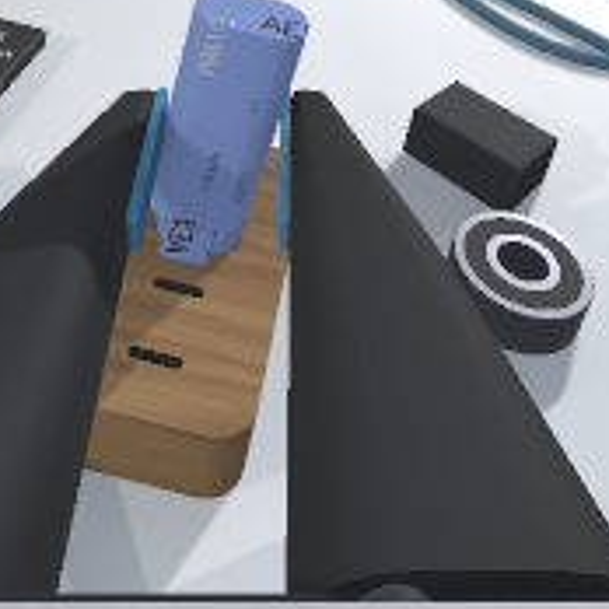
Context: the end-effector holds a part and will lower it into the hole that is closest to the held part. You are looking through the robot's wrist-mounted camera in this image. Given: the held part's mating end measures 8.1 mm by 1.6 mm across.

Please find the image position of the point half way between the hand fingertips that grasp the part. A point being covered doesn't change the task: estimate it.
(224, 101)
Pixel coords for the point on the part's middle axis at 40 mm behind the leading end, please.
(237, 66)
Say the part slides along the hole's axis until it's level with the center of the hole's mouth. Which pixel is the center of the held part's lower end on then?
(176, 296)
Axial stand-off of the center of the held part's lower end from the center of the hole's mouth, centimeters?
0.87 cm
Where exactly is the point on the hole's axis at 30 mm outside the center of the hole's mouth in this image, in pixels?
(203, 144)
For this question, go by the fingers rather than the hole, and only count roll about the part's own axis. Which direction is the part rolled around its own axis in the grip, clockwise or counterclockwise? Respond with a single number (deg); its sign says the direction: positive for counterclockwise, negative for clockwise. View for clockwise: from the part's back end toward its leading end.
-4
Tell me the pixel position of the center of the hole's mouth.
(179, 287)
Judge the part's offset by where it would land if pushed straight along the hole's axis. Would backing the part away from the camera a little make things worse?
No
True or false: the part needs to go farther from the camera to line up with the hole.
True
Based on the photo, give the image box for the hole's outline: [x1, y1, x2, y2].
[153, 278, 204, 297]
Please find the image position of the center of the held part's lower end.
(183, 257)
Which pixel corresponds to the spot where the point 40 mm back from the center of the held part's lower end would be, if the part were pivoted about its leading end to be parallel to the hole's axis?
(218, 48)
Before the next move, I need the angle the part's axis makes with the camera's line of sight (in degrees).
40°
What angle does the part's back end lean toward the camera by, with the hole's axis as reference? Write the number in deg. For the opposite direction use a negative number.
5
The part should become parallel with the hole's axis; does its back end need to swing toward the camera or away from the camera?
Away
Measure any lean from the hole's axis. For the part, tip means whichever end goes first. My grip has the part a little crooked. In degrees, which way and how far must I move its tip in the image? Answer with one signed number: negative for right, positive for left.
-4°
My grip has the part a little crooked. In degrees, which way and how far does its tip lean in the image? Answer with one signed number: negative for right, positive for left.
4°
